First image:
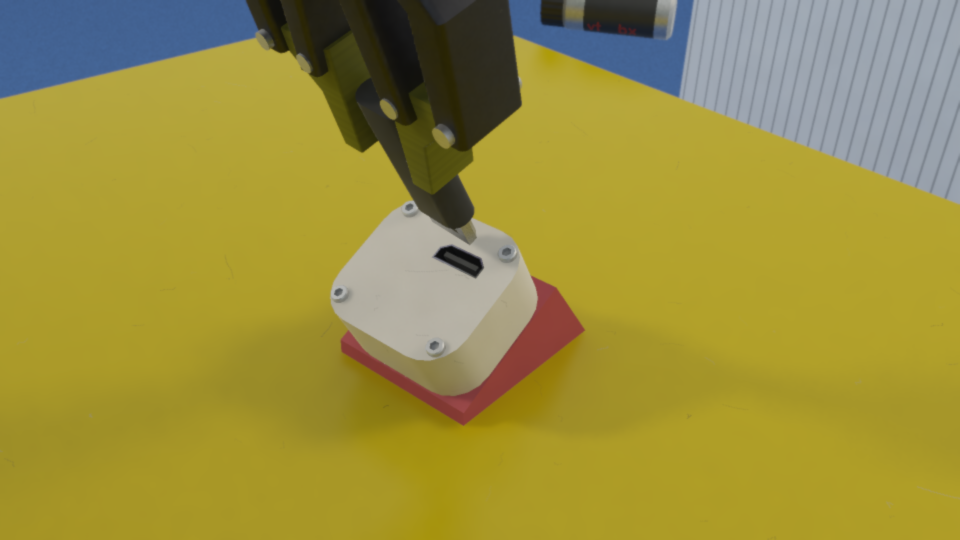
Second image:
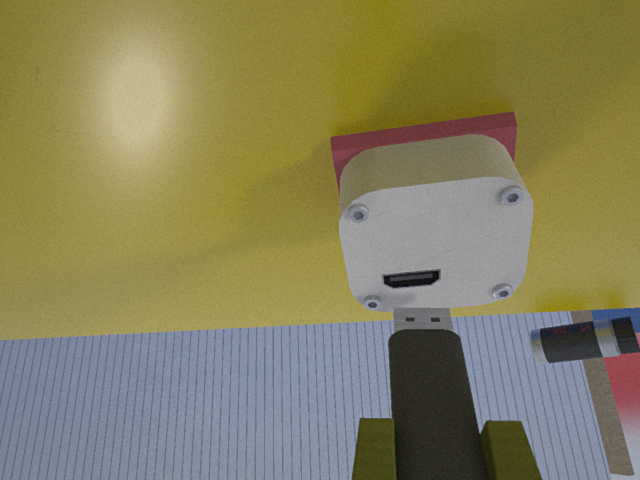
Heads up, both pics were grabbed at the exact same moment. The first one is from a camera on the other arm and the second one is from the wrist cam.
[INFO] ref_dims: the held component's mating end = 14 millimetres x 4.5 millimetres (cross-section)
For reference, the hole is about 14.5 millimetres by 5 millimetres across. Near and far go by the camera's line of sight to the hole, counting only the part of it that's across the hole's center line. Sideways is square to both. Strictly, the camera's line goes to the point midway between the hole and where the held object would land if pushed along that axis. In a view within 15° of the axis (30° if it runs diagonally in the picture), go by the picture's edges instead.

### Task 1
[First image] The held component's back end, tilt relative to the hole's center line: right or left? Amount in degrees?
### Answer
Left, 0.9 degrees
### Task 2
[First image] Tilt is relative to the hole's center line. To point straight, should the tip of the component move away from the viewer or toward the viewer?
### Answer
toward
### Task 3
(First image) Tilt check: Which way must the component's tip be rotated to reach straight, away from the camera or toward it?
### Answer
The tip must be rotated 2.0° toward the camera.
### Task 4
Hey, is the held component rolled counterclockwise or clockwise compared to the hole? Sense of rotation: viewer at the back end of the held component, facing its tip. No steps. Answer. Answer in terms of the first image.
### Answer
Clockwise
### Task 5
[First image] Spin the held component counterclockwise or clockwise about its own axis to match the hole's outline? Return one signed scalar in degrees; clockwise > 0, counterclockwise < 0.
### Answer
-5.7
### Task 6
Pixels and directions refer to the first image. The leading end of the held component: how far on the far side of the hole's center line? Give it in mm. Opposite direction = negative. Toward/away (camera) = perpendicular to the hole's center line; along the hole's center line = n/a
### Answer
3.3
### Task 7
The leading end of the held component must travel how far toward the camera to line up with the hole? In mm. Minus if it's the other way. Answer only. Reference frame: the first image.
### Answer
3.3
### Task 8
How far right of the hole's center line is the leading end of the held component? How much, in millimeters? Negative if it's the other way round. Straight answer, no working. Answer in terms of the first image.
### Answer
3.1
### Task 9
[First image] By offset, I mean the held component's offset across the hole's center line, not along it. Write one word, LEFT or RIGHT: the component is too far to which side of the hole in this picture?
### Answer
RIGHT
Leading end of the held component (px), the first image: [456, 227]
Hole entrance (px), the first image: [460, 259]
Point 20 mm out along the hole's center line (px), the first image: [435, 213]
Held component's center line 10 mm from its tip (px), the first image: [444, 205]
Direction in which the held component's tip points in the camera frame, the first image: [0.28, 0.52, 0.81]
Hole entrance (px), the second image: [411, 279]
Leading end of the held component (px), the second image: [420, 313]
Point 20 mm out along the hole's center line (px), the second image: [420, 340]
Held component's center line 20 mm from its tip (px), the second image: [428, 379]
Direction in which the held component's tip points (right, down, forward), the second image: [0.07, -0.62, 0.78]
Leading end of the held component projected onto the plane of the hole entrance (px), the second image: [417, 290]
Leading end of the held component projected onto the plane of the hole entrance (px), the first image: [466, 245]
